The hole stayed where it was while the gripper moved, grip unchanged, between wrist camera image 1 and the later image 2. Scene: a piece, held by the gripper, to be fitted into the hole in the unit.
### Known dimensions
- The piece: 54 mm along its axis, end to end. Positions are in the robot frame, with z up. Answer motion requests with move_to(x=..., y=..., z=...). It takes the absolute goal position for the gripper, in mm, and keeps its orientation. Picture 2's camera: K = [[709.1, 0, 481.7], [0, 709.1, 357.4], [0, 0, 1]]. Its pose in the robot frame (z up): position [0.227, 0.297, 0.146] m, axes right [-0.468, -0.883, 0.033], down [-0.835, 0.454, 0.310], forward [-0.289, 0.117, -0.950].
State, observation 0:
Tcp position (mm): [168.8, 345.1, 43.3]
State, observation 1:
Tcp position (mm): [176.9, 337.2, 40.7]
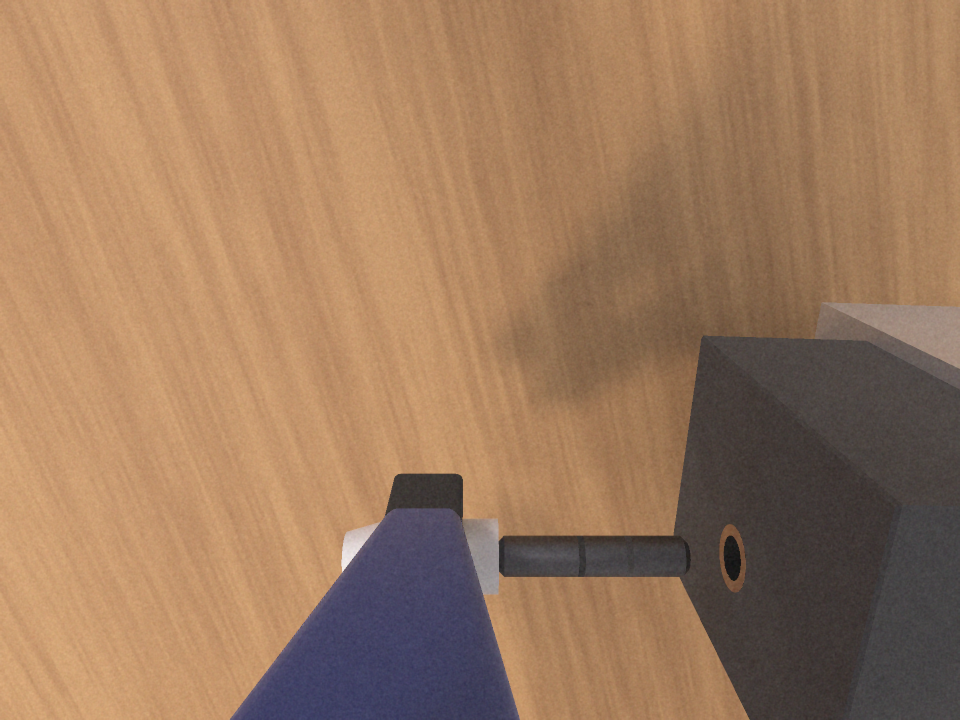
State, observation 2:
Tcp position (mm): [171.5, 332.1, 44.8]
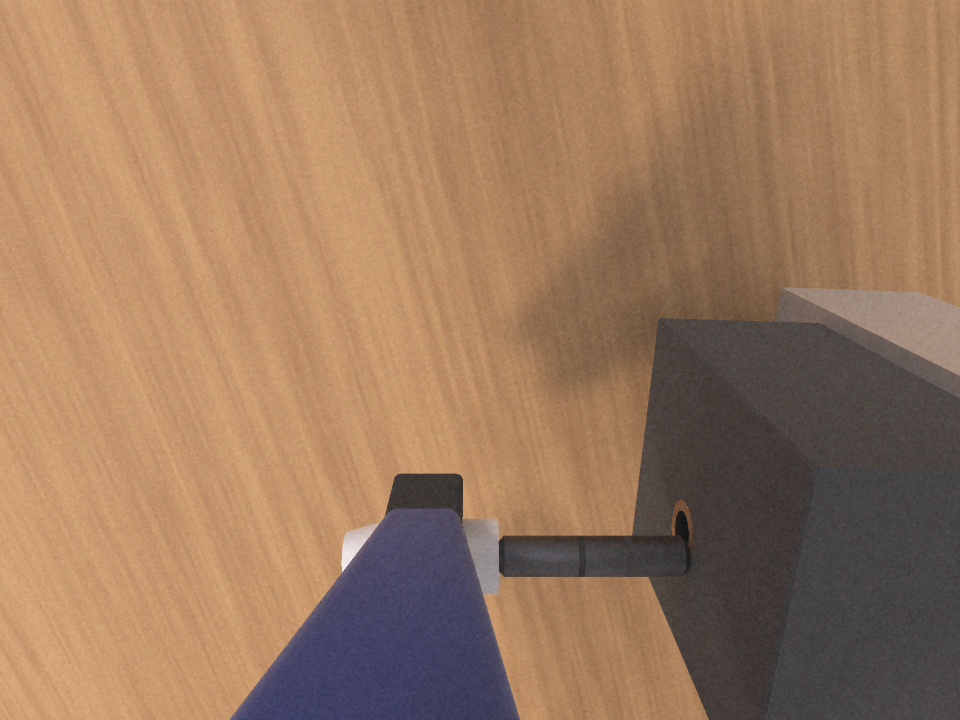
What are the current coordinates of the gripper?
[171.5, 332.1, 44.8]
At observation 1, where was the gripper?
[176.9, 337.2, 40.7]
